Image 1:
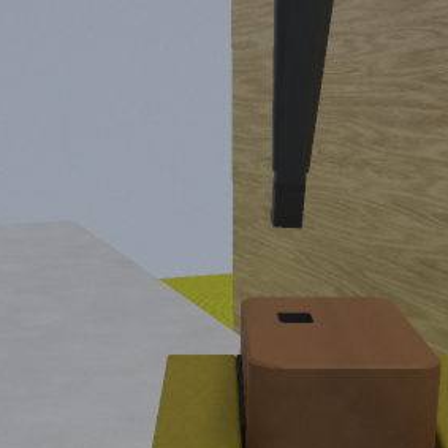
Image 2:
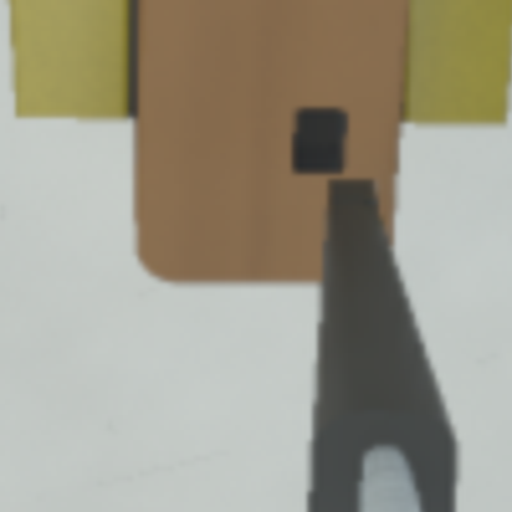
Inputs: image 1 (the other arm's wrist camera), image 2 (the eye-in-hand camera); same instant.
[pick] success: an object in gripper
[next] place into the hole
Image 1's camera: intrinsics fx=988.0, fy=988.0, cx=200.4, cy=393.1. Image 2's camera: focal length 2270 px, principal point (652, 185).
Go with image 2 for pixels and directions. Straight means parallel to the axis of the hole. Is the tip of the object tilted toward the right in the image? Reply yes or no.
yes
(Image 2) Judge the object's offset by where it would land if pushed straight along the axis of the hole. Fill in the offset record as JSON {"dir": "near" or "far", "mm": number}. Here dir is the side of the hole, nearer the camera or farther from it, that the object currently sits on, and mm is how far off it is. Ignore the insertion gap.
{"dir": "far", "mm": 1.4}
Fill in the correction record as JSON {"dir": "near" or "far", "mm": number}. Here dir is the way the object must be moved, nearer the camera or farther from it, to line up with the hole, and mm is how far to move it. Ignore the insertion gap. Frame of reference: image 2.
{"dir": "near", "mm": 1.4}
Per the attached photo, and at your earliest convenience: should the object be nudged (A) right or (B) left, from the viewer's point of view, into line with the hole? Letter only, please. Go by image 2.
B
